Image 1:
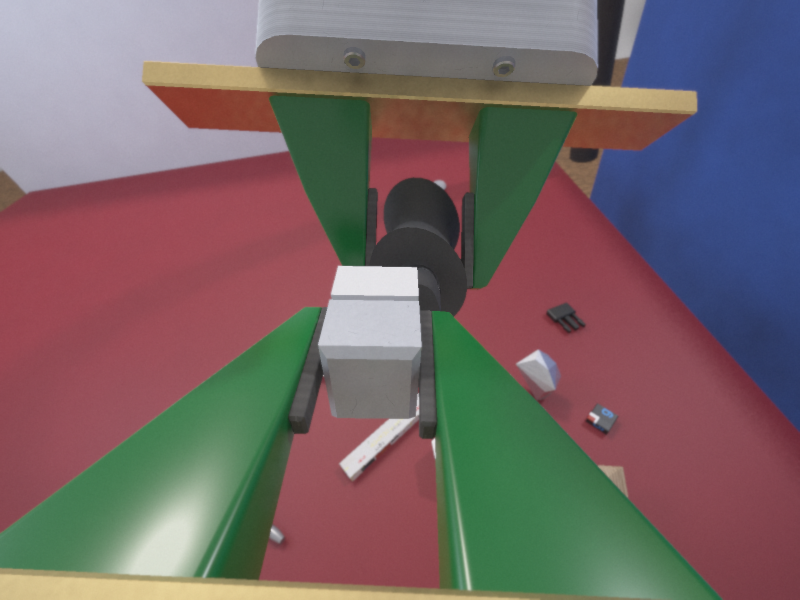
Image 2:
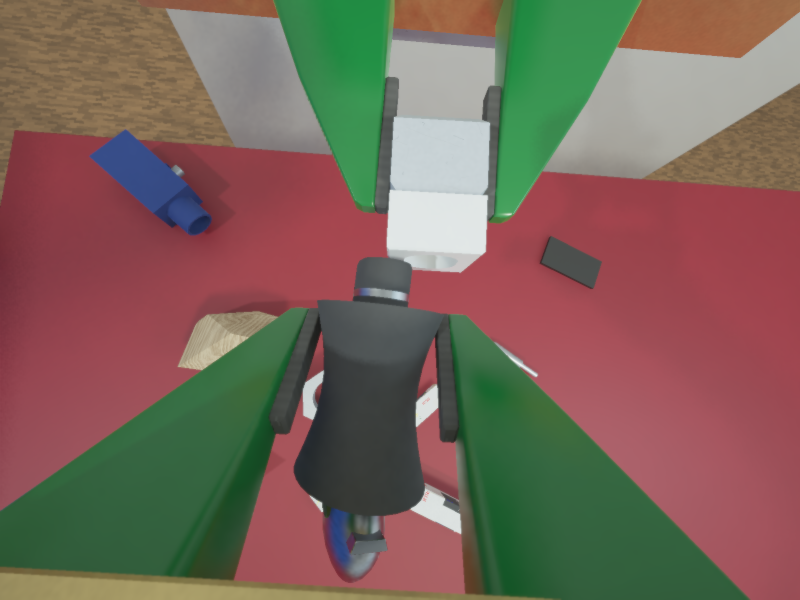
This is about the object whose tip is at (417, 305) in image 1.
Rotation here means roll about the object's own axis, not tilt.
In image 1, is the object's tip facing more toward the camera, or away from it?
toward
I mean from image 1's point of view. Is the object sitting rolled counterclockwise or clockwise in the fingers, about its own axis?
counterclockwise
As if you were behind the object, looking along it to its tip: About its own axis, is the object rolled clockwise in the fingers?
yes
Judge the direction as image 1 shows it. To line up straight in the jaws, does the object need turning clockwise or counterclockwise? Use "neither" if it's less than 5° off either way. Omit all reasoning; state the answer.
clockwise
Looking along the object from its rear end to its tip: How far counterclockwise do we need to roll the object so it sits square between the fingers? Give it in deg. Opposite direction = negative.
22
